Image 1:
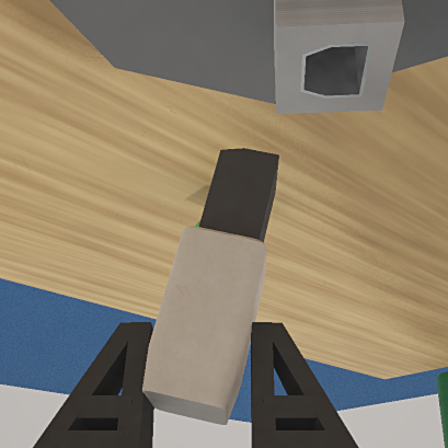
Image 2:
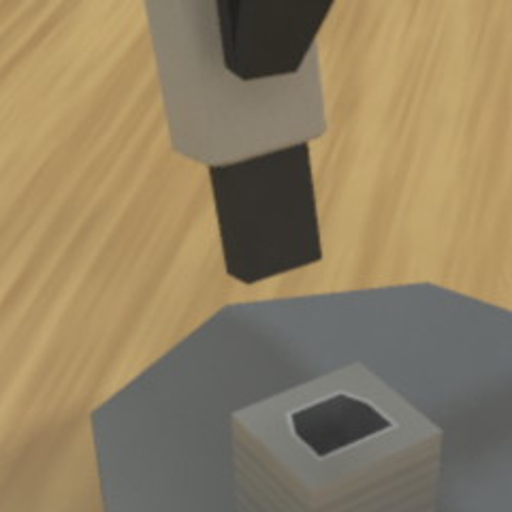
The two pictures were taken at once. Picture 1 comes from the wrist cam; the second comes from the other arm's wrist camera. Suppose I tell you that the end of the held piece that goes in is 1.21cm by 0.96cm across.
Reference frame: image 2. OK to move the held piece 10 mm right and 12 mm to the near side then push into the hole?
No. Swing the held piece's back end 7 deg right and 11 deg to the near side, pivoting on its tip. Twist it 3 deg counterclockwise, as seen from its back end. Then make that move, and slide it straight in.
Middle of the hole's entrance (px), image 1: [334, 72]
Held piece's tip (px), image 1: [249, 168]
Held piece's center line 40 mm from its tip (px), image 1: [188, 402]
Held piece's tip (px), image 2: [268, 264]
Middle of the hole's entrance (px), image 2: [336, 422]
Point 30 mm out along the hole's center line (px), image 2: [341, 232]
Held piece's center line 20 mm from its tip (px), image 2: [245, 114]
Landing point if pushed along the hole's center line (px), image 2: [270, 373]
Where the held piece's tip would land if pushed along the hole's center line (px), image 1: [248, 80]
